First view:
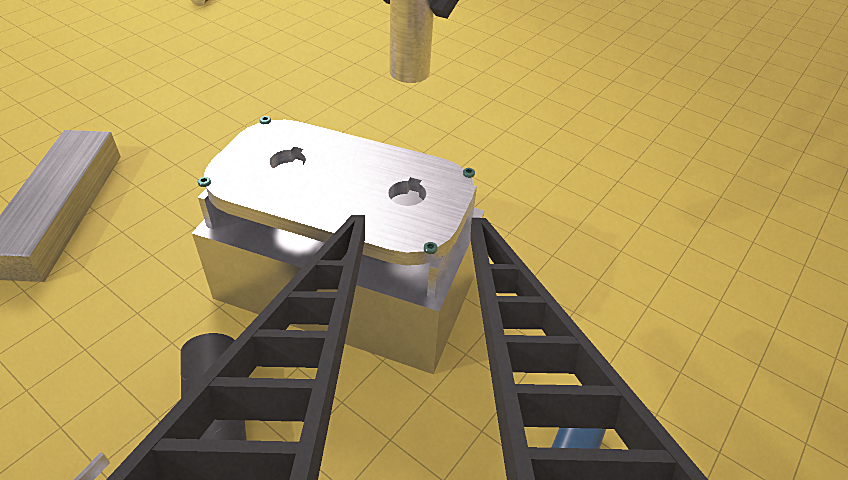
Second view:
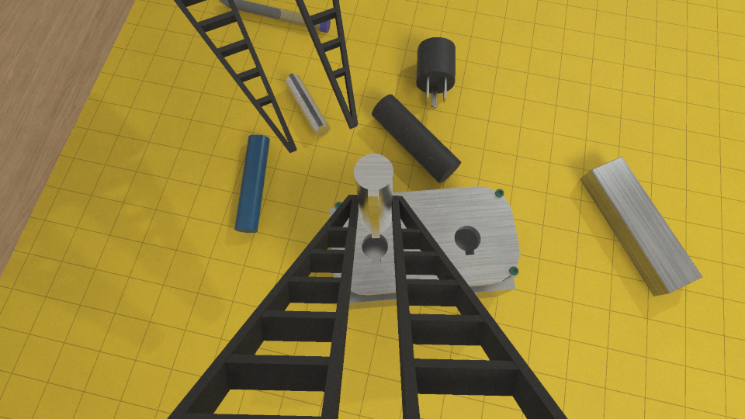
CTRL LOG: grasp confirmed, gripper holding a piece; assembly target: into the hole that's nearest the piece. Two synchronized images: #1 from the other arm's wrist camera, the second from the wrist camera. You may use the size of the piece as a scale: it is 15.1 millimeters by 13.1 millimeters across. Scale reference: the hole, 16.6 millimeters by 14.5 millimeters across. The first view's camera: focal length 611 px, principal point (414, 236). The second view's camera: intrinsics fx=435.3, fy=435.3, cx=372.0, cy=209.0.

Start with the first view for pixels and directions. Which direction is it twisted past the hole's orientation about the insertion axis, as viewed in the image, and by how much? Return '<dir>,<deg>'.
clockwise,6
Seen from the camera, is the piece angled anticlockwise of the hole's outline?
No
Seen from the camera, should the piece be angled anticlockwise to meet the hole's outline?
Yes
